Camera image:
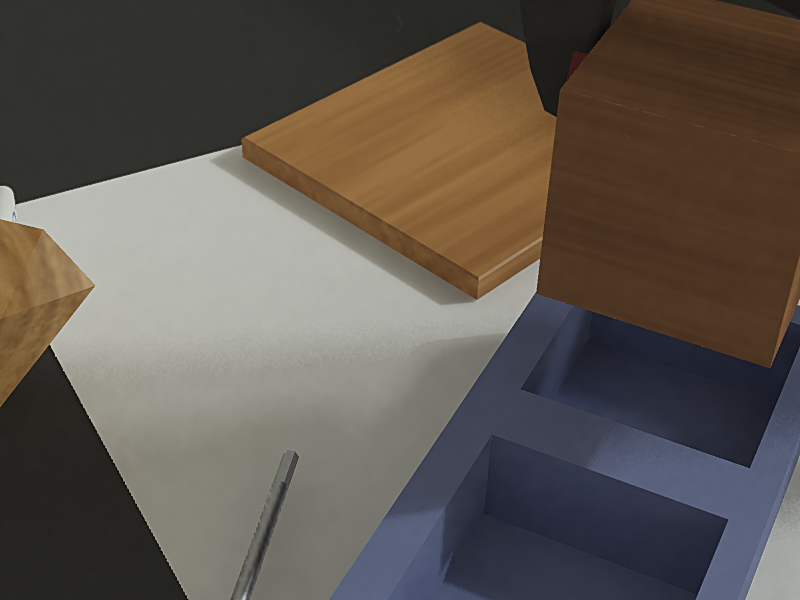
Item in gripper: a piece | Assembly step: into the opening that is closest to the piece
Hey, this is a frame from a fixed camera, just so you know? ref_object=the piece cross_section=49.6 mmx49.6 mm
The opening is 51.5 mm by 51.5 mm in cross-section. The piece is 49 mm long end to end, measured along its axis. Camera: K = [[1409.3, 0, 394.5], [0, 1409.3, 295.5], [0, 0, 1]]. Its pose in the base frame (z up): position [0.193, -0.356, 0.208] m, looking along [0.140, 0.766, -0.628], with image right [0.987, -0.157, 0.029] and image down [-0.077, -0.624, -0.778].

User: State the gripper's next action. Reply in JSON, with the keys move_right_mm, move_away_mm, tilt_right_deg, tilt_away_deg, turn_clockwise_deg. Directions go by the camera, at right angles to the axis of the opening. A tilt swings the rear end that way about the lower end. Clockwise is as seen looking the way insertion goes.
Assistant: {"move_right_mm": 0.3, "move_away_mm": -0.3, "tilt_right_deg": 0, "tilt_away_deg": 0, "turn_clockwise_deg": 0}
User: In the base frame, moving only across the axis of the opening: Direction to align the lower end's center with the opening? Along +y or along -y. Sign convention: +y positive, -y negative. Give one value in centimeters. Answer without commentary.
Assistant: -0.04
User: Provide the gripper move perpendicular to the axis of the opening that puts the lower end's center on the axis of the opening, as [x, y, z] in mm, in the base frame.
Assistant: [0.1, -0.4, 0.0]
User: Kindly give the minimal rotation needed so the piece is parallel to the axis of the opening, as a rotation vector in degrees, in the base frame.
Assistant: [0, 0, 0]
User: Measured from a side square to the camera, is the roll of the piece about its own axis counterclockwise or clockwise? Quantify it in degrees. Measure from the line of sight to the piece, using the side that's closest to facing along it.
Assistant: Clockwise, 10.4°
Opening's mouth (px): [668, 357]
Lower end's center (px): [685, 264]
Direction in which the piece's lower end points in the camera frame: [-0.03, 0.78, 0.63]
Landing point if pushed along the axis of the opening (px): [667, 356]
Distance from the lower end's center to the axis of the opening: 0.04 cm
